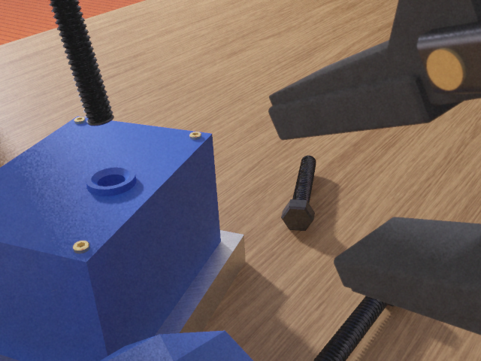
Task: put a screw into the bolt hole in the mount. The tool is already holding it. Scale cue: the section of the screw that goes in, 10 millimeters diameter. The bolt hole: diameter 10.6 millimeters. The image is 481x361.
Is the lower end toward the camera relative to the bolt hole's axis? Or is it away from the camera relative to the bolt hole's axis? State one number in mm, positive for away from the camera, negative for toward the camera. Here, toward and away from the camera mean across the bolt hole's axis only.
-2.0
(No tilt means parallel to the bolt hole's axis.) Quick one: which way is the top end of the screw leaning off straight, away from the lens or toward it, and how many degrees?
Away from the lens, 4°
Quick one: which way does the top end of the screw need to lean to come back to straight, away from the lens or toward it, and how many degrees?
Toward the lens, 4°
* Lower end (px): (101, 120)
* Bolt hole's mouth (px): (110, 176)
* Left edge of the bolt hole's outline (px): (96, 179)
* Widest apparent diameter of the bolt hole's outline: 28 px
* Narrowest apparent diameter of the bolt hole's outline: 13 px
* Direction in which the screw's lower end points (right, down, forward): [0.18, 0.87, 0.46]
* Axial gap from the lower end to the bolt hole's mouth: 24.1 mm
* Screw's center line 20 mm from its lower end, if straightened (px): (91, 67)
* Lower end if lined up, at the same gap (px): (99, 118)
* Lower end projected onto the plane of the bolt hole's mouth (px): (111, 178)
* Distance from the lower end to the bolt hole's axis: 2.0 mm
